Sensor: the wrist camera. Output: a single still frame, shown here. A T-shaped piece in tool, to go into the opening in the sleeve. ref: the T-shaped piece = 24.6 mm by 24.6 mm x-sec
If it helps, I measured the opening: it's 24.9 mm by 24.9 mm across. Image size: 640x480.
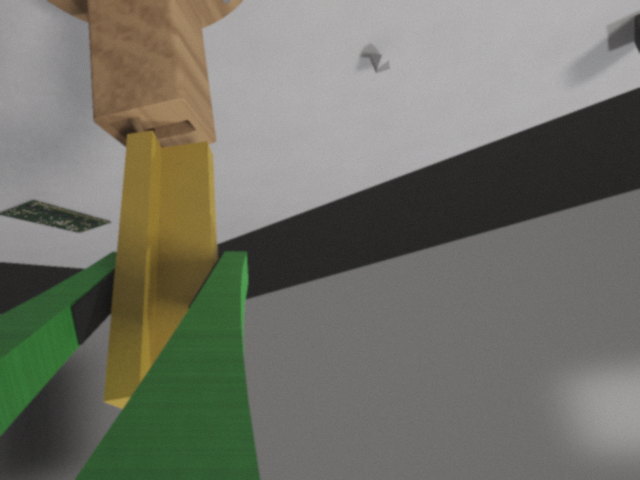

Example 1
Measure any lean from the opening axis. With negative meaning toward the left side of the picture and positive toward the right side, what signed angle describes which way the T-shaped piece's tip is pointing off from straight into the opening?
+5.0°
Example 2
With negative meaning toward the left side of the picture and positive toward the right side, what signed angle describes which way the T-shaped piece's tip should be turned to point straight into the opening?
-5.0°
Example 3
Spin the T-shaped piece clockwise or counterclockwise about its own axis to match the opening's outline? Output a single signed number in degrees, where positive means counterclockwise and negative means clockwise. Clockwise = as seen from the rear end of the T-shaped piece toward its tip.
7.1
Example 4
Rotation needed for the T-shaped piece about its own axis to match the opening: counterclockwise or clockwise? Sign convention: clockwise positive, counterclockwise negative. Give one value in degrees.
-7.1
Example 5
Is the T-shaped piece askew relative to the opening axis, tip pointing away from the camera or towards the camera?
Away
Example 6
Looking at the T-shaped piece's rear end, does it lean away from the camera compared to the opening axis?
No
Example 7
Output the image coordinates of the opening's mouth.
(160, 132)
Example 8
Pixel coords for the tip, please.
(176, 153)
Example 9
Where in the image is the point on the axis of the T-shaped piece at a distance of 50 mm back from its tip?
(174, 278)
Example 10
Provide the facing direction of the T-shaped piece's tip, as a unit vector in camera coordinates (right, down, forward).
[-0.16, -0.85, 0.50]
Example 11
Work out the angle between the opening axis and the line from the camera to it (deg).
59.8°
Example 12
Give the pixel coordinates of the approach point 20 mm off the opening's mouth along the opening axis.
(164, 183)
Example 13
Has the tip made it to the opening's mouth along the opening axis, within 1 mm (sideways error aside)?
No
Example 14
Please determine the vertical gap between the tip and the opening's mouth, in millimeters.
9.4 mm
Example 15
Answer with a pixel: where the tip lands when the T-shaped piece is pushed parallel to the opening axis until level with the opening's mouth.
(174, 130)
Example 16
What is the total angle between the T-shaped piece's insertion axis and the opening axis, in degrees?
15.4°
